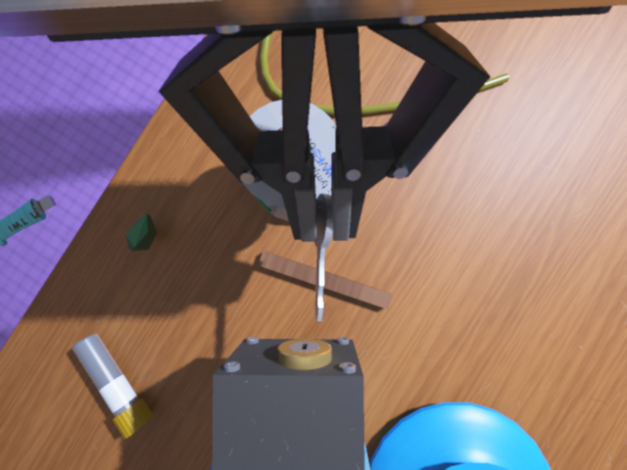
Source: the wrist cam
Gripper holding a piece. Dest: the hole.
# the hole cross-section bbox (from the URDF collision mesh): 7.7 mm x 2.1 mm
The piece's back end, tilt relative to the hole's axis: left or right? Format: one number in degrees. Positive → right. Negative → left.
2
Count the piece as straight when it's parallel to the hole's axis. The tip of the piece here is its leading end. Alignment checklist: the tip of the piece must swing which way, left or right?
right
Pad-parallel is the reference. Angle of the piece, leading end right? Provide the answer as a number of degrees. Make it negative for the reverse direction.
-3
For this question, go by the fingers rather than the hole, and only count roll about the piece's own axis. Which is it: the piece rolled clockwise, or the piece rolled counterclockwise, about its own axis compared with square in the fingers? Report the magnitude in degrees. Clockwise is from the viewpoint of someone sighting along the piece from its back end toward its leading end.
Unclear from this view: probably between 3° counterclockwise and 30° counterclockwise. I'd look again from closer, or from another side.
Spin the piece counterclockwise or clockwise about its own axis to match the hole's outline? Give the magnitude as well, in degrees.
Unclear from this view: somewhere between 22° clockwise and 6° counterclockwise. A closer look or another angle would help.
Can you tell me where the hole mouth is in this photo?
[304, 346]
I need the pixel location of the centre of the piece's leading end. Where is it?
[318, 320]
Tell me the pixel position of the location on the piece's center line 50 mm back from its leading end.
[322, 206]
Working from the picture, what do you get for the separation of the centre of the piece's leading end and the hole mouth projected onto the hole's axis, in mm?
11 mm
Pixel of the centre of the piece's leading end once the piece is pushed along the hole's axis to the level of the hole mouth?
[318, 345]
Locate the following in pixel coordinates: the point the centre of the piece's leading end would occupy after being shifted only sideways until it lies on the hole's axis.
[304, 321]
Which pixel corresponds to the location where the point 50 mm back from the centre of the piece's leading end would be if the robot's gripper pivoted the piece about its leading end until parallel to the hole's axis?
[317, 206]
